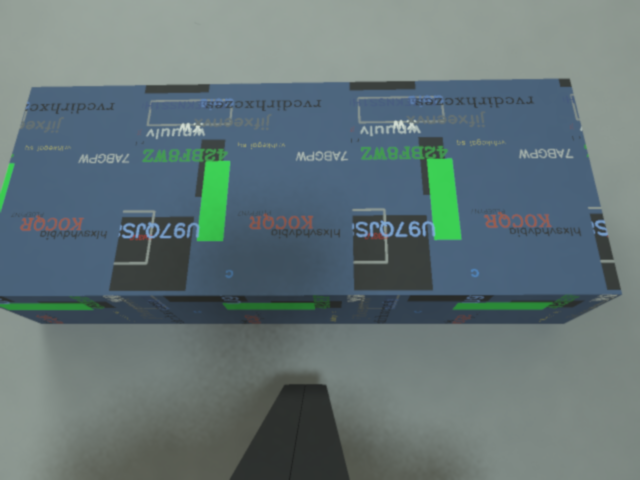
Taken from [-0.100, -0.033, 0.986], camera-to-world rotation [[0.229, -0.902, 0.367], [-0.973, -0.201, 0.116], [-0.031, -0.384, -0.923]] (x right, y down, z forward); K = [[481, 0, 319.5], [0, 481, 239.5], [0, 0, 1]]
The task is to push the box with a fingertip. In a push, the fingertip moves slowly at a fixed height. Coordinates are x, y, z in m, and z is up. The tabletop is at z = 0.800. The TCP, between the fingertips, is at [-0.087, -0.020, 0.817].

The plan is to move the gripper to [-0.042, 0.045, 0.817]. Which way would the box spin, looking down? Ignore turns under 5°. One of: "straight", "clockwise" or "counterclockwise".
clockwise
